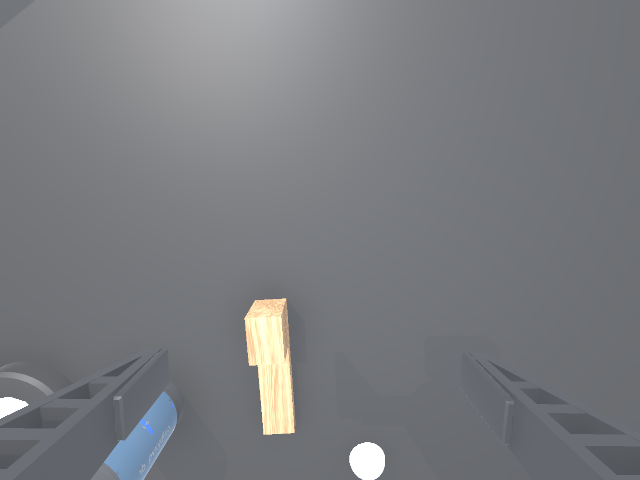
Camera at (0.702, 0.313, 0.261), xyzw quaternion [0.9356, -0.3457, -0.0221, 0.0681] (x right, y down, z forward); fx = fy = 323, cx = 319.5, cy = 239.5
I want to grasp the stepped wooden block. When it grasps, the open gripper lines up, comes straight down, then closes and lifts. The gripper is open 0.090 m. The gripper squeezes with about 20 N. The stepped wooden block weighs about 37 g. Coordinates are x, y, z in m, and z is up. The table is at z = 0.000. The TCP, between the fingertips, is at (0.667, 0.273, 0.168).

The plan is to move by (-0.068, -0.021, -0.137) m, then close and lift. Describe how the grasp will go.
It's held firmly, and lifts cleanly.

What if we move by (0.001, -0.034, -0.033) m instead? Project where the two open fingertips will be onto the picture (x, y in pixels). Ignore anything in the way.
(262, 380) and (475, 382)

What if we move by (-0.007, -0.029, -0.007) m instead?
(223, 425) and (485, 428)

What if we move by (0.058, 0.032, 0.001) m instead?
(238, 159) and (559, 164)

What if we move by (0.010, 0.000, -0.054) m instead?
(237, 291) and (427, 294)

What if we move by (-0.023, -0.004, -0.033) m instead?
(174, 364) and (389, 367)

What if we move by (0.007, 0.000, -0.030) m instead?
(216, 315) and (442, 318)

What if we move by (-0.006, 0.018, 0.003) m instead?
(106, 341) and (412, 344)
